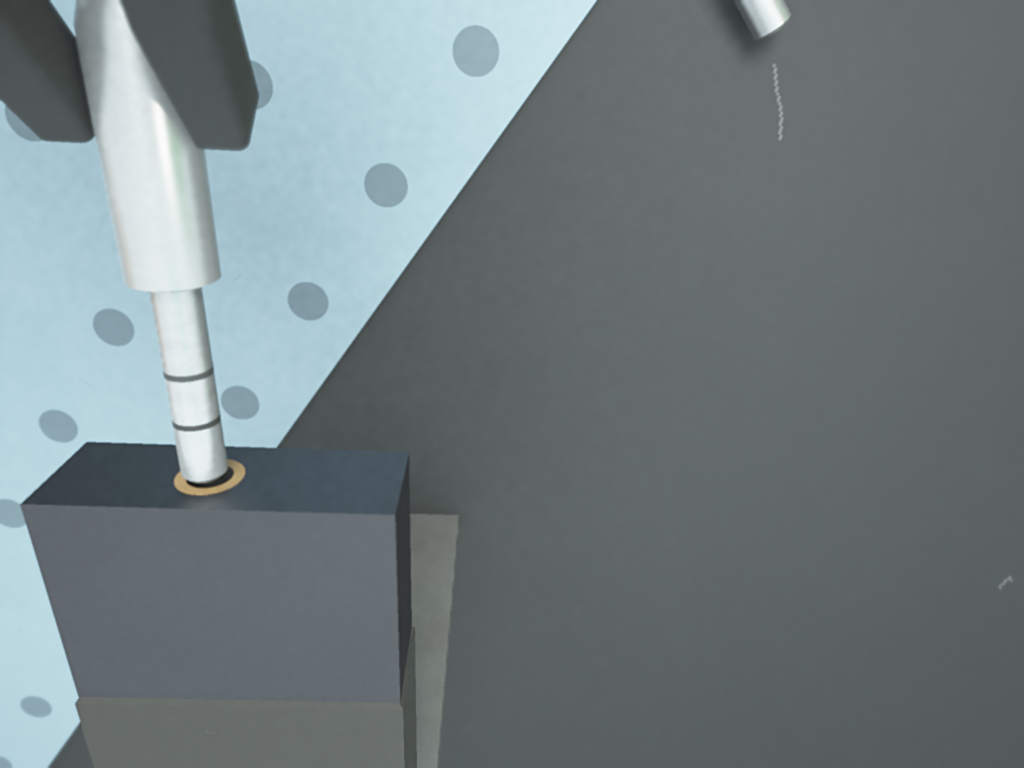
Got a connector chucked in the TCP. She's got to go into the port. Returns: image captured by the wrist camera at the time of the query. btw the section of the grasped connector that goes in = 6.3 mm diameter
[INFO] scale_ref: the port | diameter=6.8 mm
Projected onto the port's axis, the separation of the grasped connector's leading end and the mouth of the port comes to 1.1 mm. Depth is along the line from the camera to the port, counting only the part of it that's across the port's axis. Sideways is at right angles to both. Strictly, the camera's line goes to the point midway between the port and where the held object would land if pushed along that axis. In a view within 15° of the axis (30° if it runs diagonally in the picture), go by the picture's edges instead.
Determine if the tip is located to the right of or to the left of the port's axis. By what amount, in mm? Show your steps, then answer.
Tip at (205, 474), port at (210, 476)
Gap along the axis ≈ 1.1 mm
Pushed straight in, it lands at (206, 481)
Its miss has a component of 4.2 px to the left
Scale that way ≈ 7.37 px/mm
Offset = 4.2 / 7.37 = 0.6 mm
=> 0.6 mm left
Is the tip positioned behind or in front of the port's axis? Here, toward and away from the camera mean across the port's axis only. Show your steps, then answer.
Tip at (205, 474), port at (210, 476)
Gap along the axis ≈ 1.1 mm
Pushed straight in, it lands at (206, 481)
Its miss has a component of 4.2 px toward the viewer
Scale that way ≈ 3.48 px/mm
Offset = 4.2 / 3.48 = 1.2 mm
=> in front
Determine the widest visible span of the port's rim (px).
49
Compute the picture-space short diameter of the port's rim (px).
23
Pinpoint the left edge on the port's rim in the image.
(185, 480)
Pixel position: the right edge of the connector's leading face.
(221, 471)
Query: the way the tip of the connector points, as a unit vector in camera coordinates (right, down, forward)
[-0.05, 0.90, 0.43]
